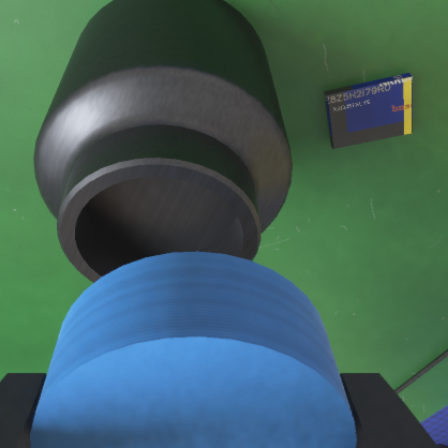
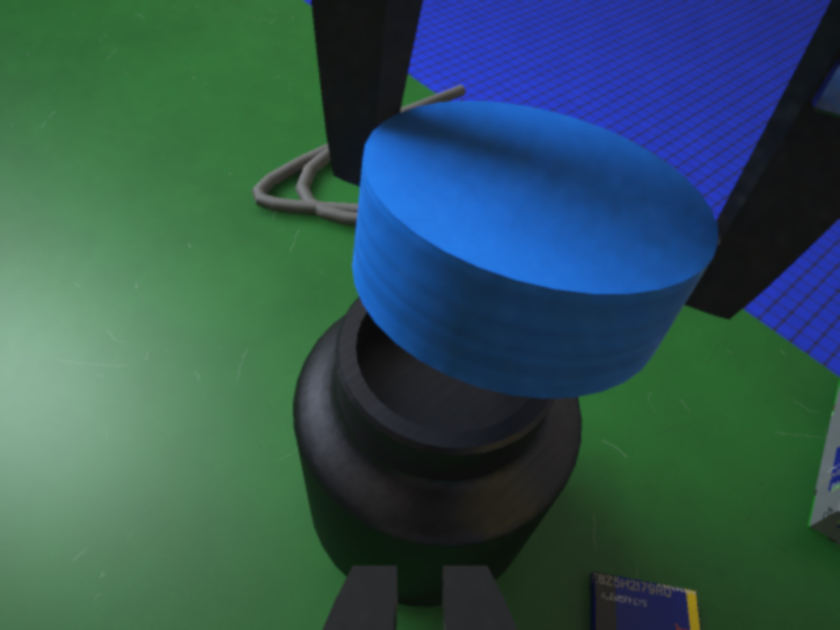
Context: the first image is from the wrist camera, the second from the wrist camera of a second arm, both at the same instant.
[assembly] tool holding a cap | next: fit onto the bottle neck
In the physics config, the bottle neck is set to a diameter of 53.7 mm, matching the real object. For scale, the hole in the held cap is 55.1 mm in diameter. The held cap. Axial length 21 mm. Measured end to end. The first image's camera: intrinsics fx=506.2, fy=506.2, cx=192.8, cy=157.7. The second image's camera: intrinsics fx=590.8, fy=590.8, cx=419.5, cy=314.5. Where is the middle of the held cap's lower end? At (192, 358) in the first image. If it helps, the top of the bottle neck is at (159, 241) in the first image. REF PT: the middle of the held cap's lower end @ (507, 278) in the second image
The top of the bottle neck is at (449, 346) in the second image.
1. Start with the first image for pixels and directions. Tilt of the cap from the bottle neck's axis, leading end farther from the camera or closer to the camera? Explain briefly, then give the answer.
Leading end at (192, 358)
10 mm back along its center line: (193, 399)
If it were straight, that would be at (192, 404)
The difference has a component of 4.6 px closer to the camera
At about 2.51 px/mm, that's 4.6 / 2.51 = 1.8 mm
Its tail end leans asin(1.8 / 10) = 10° that way, so its leading end points farther from the camera
Answer: farther

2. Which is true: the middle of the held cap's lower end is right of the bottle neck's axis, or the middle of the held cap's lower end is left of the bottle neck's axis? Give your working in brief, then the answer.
Leading end at (192, 358), bottle neck at (159, 241)
Gap along the axis ≈ 31.7 mm
Pushed straight on, it lands at (193, 248)
Its miss has a component of 34.0 px right
Scale that way ≈ 3.79 px/mm
Offset = 34.0 / 3.79 = 9.0 mm
Answer: right

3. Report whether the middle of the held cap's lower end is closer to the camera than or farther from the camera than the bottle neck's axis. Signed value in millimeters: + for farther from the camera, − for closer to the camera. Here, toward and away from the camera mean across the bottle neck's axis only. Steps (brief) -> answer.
The first image: leading end at (192, 358), bottle neck at (159, 241)
The second image: leading end at (507, 278), bottle neck at (449, 346)
Let g be the gap along the axis, d the offset away from the first image's camera, and s the offset to the right in the first image
s ≈ 9.0 mm
In the first image it looks 24.5 mm out along the axis: 0.73 g + 0.68 d - 0.03 s = 24.5
In the second image it looks 14.6 mm out along the axis: 0.58 g - 0.78 d - 0.22 s = 14.6
Solving: g = 31.7 mm, d = 2.3 mm
Answer: +2.3
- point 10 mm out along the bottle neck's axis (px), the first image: (157, 271)
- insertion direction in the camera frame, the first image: [0.00, -0.61, 0.79]
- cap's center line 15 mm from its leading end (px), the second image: (529, 210)
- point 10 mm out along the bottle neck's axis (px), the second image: (455, 320)
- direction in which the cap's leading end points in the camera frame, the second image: [-0.15, 0.73, 0.67]
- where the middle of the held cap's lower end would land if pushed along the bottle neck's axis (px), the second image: (480, 369)

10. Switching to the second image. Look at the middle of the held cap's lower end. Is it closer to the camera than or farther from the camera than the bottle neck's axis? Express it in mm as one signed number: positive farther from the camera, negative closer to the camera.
-4.3

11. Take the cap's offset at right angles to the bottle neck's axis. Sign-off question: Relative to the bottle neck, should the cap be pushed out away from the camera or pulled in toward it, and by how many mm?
Out away from the camera, 4.3 mm
